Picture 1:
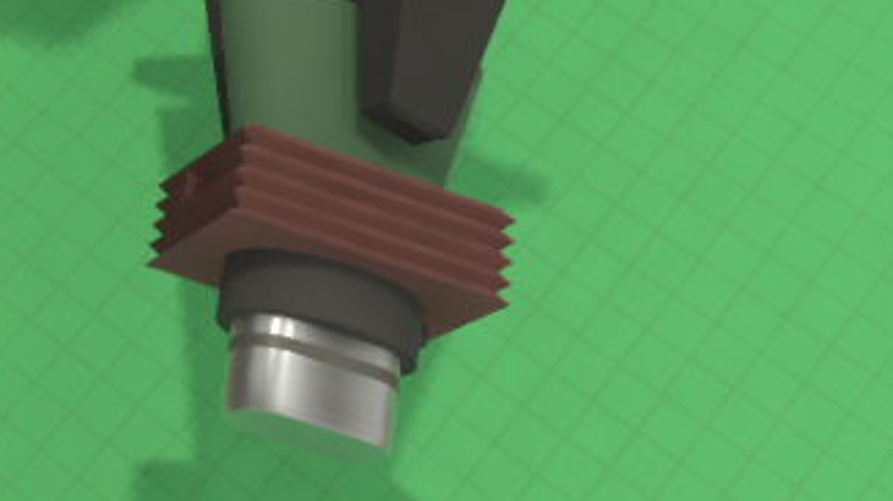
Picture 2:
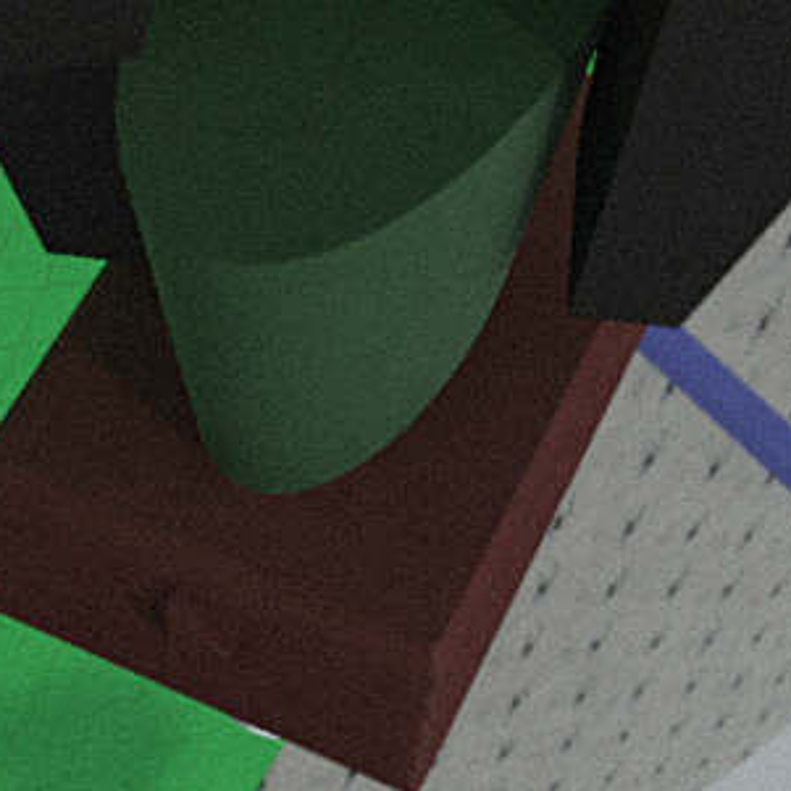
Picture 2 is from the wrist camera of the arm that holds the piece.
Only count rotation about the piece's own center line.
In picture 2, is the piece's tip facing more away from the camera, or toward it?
away
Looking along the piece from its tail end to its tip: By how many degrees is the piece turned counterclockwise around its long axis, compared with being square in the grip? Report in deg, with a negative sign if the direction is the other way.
-18.8
